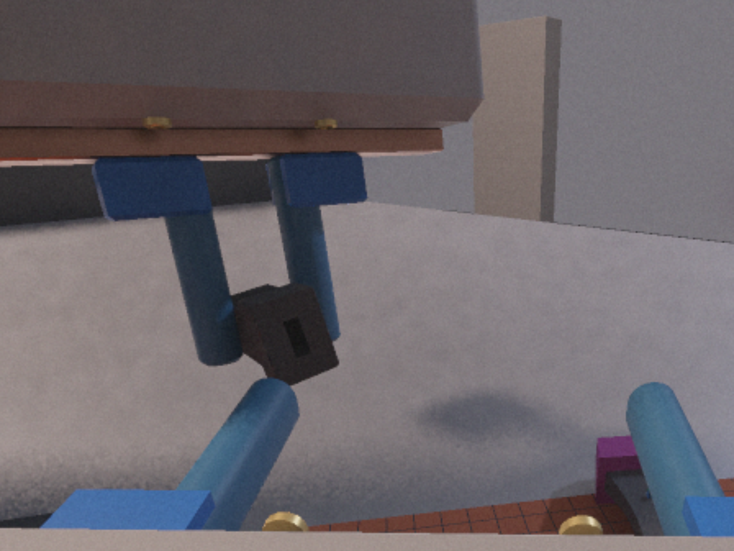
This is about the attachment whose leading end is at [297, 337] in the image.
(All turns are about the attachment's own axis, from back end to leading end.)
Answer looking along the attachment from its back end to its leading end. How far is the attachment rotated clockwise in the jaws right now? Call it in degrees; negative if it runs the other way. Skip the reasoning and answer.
9.5
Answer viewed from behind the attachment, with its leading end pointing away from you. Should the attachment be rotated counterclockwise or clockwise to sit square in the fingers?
counterclockwise
